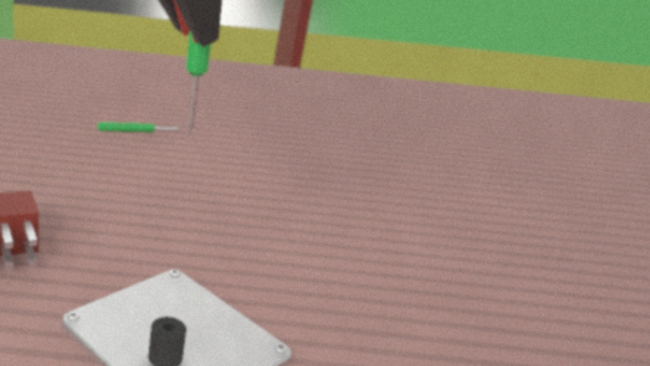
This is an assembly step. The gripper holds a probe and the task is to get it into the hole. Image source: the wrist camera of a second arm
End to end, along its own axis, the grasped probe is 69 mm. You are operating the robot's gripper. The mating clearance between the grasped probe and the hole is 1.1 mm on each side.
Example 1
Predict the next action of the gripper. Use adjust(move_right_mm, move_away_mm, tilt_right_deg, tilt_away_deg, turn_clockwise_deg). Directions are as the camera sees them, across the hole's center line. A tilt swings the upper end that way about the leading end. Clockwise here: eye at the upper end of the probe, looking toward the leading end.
adjust(0.8, 0.3, 0, 0, 0)
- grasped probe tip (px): [189, 135]
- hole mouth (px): [168, 326]
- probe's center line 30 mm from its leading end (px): [198, 52]
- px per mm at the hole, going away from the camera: 1.5
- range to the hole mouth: 27.1 cm
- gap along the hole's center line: 85.8 mm
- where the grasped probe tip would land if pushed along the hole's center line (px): [166, 327]
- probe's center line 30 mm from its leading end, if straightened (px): [198, 52]
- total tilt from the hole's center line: 0.2 degrees
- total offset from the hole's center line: 0.9 mm
